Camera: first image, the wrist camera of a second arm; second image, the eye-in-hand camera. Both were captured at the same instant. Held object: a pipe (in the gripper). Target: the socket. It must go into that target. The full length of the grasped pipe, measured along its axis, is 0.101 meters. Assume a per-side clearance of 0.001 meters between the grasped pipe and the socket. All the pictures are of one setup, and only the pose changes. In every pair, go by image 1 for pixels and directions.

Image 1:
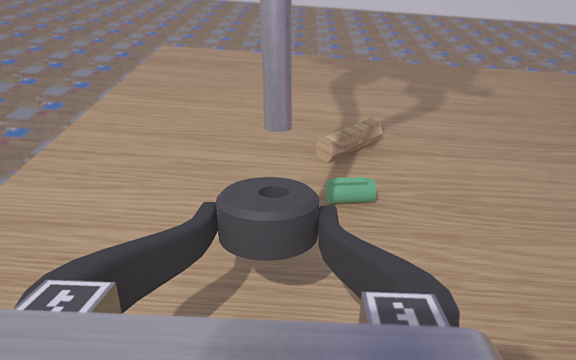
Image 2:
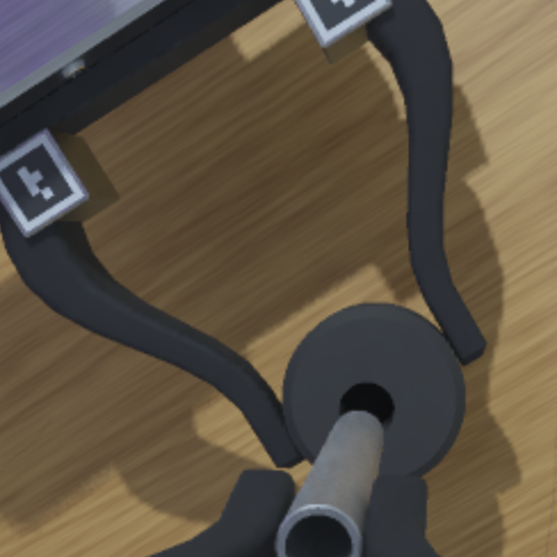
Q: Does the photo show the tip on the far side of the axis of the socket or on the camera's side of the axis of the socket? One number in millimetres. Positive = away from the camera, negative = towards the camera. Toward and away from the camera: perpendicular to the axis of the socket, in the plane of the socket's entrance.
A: 0.9
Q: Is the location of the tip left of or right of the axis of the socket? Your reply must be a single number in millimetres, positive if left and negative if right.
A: -1.6
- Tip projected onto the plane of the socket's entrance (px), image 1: (278, 190)
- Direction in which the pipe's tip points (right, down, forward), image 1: [0.00, 0.90, 0.43]

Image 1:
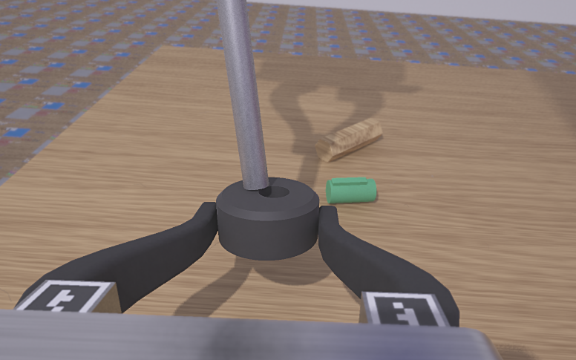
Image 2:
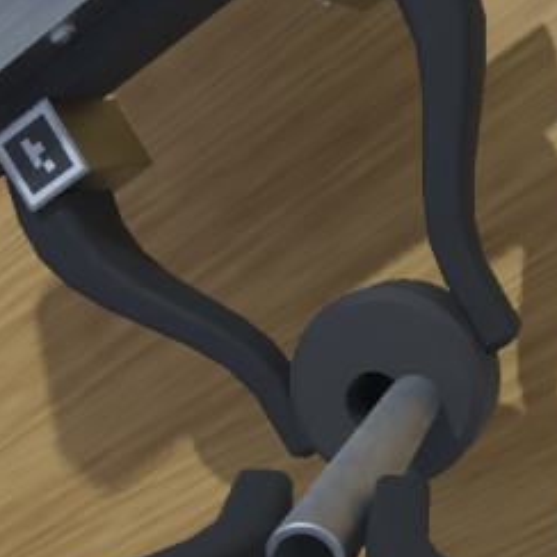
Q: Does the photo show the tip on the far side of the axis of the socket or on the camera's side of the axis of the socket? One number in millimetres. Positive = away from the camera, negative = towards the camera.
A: 4.6
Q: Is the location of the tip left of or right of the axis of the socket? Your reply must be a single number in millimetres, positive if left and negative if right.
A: 7.3
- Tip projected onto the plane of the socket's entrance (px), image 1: (256, 187)
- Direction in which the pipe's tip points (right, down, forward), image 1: [0.09, 0.94, 0.34]

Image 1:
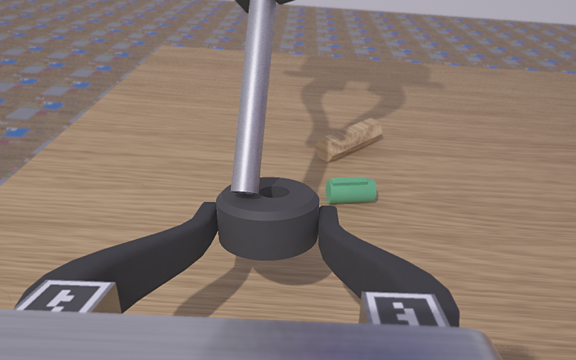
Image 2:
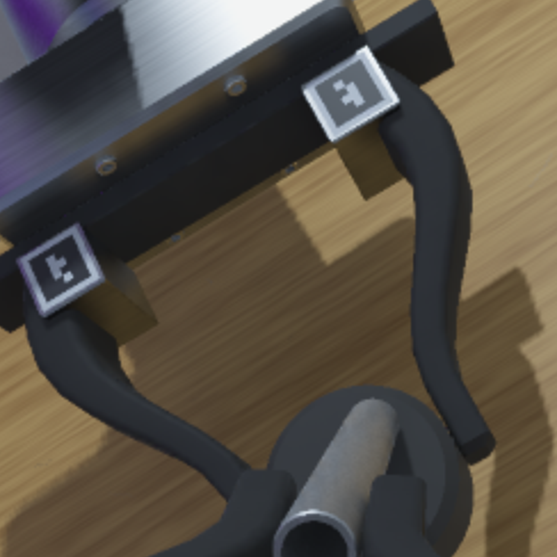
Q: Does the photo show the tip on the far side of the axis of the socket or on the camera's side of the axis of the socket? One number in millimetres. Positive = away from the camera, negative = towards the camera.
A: -7.1
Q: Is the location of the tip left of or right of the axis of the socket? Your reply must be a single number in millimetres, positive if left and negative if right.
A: 11.8
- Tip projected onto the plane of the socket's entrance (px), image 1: (244, 199)
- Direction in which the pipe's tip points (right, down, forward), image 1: [-0.09, 0.99, -0.07]

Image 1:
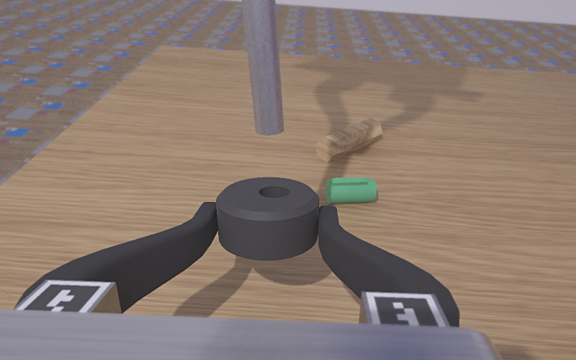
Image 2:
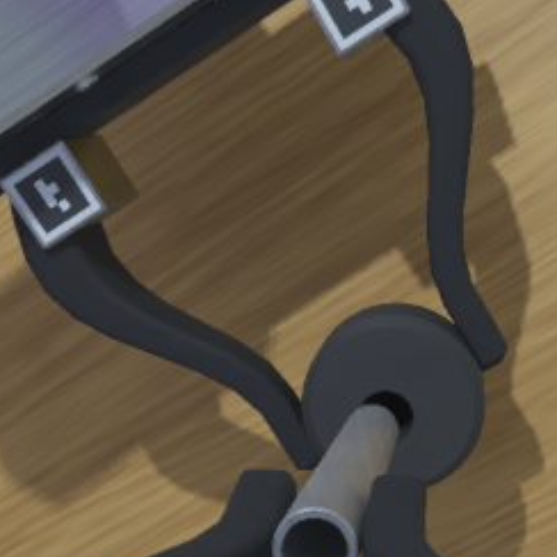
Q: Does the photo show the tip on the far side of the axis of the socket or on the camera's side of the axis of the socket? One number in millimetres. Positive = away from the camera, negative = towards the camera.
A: -4.0
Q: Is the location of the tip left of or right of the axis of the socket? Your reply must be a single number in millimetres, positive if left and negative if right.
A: 1.5
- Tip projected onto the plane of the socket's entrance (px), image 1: (270, 195)
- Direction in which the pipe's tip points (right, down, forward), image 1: [0.05, 0.87, 0.49]
